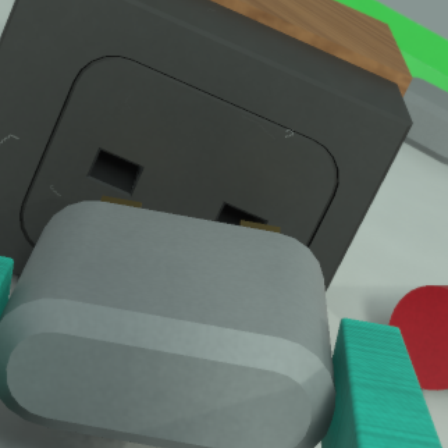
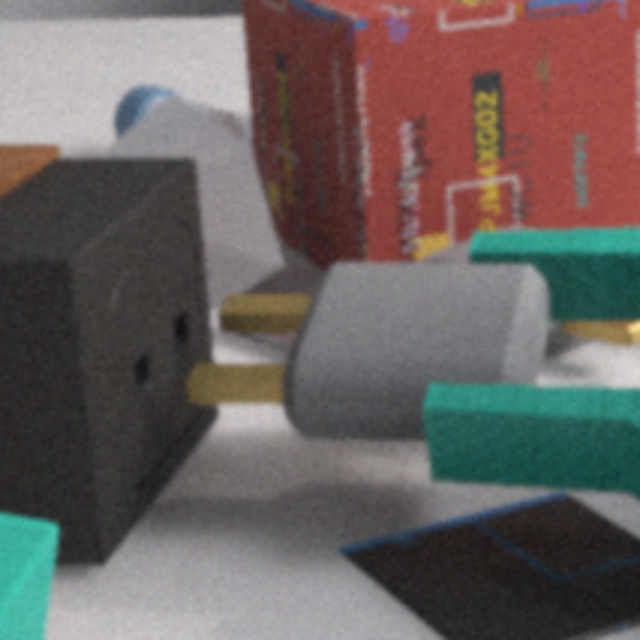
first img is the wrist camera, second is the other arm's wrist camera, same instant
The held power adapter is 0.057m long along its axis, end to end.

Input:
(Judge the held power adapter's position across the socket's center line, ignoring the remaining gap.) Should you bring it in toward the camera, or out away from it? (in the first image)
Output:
In toward the camera

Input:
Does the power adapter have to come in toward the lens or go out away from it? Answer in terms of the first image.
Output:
in

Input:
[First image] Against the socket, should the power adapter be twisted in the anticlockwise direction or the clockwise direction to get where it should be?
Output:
clockwise

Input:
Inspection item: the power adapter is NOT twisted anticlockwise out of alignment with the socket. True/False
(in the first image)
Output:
False
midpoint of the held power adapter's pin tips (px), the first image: (189, 221)
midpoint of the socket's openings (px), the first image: (177, 199)
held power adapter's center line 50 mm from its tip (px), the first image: (163, 365)
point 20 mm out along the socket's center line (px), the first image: (167, 243)
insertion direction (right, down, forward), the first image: [0.06, -0.30, 0.95]
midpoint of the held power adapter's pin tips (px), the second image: (207, 347)
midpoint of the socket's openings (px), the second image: (162, 350)
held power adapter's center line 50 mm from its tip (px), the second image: (492, 351)
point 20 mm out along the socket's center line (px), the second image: (274, 352)
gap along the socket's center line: 7.2 mm
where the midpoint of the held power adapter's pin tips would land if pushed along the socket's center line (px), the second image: (167, 346)
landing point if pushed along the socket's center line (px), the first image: (192, 206)

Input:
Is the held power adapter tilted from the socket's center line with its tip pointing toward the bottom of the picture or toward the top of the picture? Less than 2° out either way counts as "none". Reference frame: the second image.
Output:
none
